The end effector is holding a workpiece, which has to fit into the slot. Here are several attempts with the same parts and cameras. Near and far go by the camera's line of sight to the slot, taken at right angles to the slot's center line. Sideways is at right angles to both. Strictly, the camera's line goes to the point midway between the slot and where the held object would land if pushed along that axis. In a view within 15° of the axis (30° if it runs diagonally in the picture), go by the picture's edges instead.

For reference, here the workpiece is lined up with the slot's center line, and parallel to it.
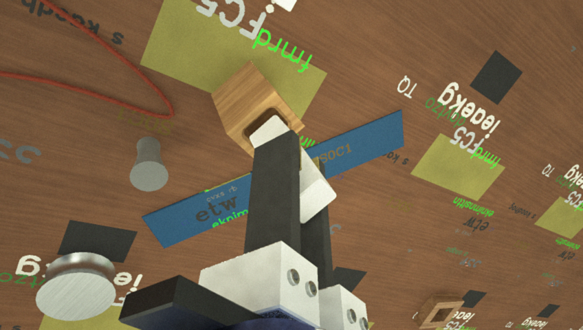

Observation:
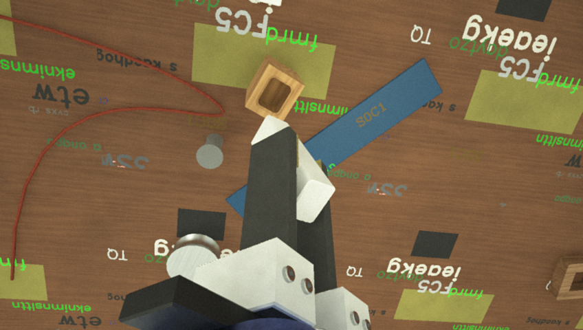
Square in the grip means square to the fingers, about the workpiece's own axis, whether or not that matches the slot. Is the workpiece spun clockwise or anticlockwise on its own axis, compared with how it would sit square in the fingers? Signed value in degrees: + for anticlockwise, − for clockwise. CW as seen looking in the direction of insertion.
20.8

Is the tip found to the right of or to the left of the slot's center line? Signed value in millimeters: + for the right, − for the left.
-5

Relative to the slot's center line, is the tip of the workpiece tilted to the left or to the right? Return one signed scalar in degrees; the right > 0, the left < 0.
-13.8

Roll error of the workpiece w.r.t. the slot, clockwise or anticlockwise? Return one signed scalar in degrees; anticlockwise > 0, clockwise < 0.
1.4

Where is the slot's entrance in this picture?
(274, 96)

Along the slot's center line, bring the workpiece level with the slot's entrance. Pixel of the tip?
(266, 103)

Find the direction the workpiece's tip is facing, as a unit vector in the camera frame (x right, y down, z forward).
[-0.32, -0.52, 0.79]

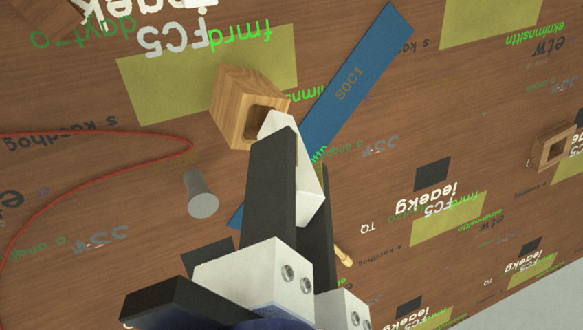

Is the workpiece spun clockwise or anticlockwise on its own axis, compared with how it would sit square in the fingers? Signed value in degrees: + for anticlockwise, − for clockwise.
28.5

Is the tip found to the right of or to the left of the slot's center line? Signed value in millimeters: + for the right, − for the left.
5

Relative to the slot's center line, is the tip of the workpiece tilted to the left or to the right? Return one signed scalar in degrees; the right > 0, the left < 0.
13.3

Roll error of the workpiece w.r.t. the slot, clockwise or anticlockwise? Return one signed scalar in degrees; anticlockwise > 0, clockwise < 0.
-7.1

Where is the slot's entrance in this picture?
(260, 124)

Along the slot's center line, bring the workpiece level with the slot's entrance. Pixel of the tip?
(264, 114)

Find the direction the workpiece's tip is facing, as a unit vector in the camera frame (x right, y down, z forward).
[-0.21, -0.63, 0.75]

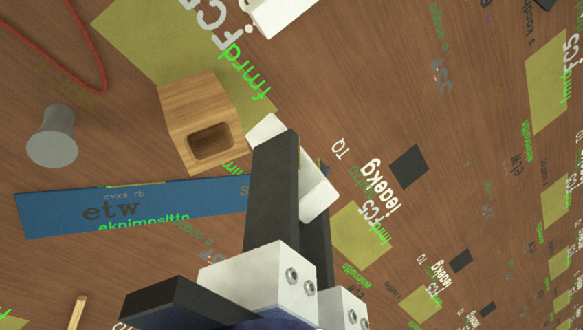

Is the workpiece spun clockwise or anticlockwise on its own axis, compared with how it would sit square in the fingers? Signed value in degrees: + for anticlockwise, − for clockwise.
0.1

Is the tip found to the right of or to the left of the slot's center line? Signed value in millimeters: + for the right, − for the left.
23

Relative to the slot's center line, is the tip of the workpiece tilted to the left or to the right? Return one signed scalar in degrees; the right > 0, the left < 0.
0.0

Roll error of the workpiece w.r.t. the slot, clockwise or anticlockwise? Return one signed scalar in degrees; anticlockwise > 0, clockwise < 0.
24.5

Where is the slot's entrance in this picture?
(212, 143)

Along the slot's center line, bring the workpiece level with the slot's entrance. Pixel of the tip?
(265, 131)

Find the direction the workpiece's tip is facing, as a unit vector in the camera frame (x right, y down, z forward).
[-0.38, -0.55, 0.74]

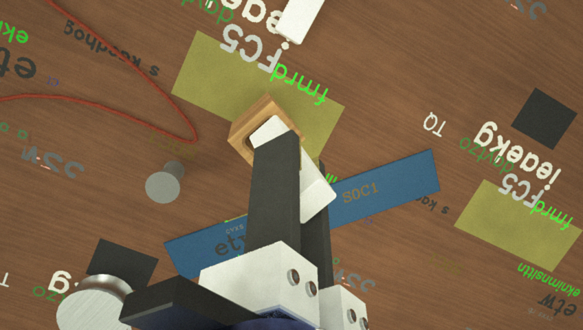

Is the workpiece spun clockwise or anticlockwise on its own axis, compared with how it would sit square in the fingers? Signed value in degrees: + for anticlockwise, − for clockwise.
0.0

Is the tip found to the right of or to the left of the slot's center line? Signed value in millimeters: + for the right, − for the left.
1

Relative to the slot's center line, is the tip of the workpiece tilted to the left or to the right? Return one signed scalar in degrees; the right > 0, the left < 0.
-12.6

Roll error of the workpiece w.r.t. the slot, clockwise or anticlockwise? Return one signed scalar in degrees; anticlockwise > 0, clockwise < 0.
0.0

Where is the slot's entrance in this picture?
(266, 139)

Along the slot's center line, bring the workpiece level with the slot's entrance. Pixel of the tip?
(268, 129)

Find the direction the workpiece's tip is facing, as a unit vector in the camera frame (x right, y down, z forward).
[-0.32, -0.52, 0.79]

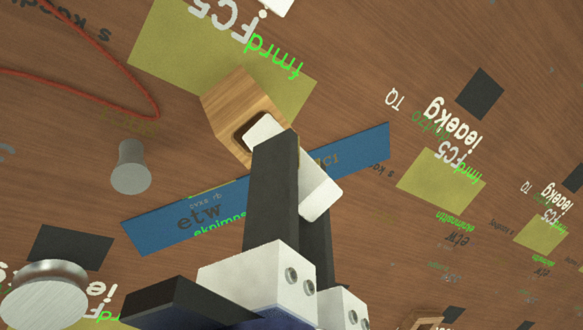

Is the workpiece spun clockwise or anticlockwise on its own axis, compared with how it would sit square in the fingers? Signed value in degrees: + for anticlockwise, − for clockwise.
0.2

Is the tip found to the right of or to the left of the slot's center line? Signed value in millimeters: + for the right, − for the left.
2

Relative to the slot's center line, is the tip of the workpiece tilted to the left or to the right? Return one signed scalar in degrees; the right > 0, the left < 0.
-3.8

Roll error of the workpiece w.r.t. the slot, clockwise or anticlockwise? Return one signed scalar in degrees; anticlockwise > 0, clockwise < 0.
3.6

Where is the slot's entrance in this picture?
(257, 134)

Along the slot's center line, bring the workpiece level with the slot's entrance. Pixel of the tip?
(260, 130)

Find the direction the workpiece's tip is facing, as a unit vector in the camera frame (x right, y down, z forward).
[-0.45, -0.52, 0.73]

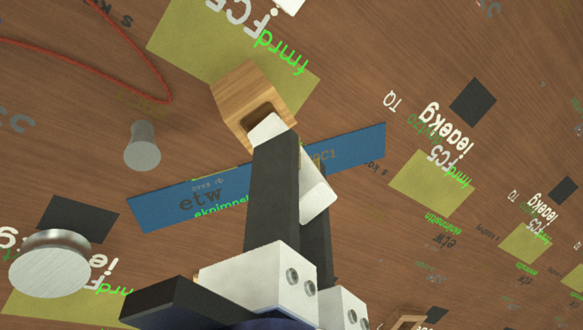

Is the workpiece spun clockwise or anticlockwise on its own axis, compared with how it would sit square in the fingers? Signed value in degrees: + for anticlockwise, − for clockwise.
0.0

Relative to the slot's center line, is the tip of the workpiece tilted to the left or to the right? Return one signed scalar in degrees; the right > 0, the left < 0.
-0.2

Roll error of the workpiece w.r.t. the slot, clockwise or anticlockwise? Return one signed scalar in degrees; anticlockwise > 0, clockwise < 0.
6.9

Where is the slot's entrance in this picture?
(262, 122)

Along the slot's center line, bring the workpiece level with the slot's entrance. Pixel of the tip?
(258, 116)

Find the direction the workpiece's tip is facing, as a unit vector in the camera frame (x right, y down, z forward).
[-0.35, -0.56, 0.75]

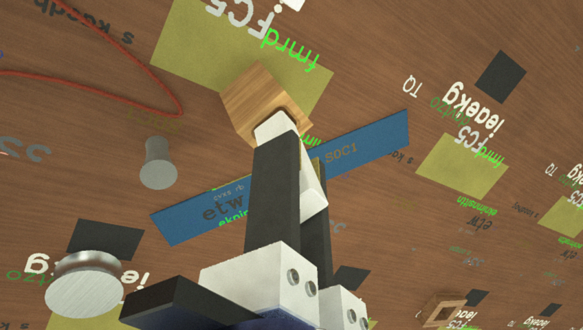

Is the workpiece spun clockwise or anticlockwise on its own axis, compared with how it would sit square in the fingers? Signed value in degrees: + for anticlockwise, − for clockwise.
-0.1

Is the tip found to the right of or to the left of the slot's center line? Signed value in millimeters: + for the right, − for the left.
-1

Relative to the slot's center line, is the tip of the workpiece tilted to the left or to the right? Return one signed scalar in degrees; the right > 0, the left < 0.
8.1

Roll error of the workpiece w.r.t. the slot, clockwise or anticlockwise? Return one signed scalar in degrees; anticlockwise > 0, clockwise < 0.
0.0

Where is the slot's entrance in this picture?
(276, 128)

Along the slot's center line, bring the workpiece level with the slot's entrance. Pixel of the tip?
(272, 124)

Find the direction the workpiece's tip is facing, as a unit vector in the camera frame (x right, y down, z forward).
[-0.22, -0.61, 0.76]
